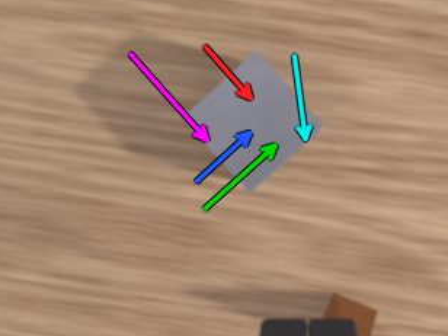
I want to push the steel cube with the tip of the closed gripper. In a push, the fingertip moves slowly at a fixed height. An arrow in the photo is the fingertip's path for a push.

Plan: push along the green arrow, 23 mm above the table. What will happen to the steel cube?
It slides, and turns counterclockwise by about 40° (seen from above).
